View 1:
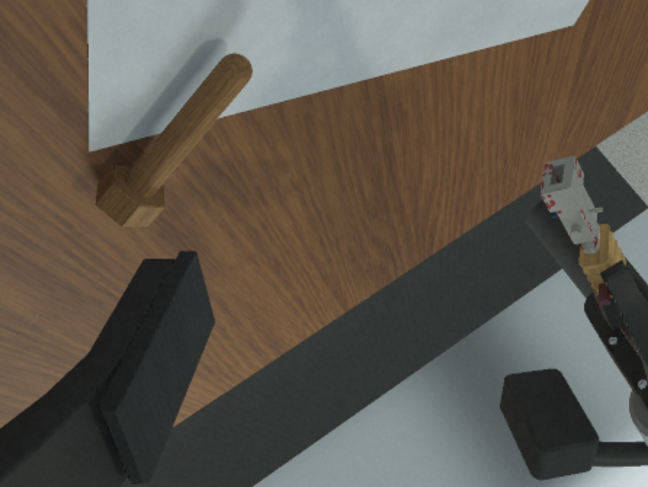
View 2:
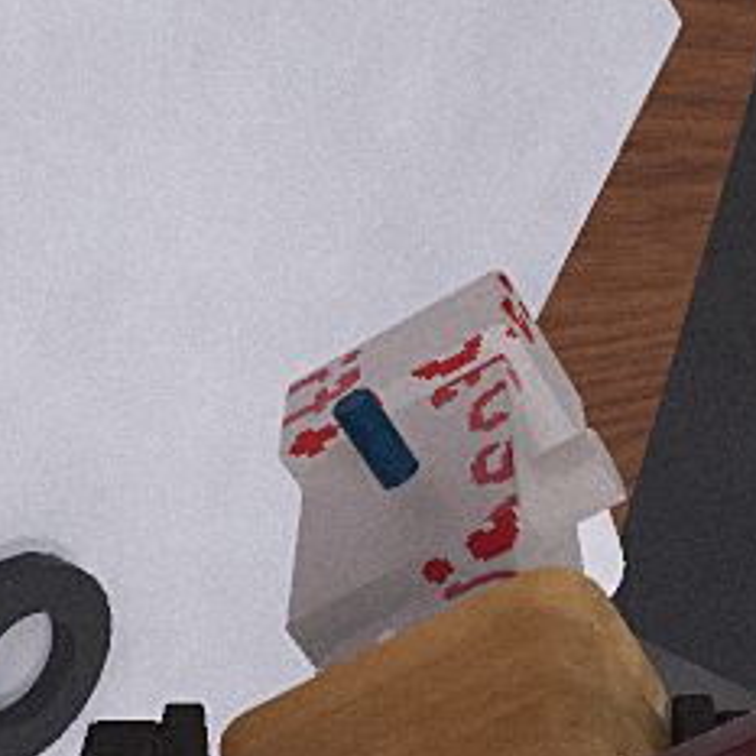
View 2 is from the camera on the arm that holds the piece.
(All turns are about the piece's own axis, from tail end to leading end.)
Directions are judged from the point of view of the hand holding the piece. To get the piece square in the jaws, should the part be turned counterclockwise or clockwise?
Clockwise
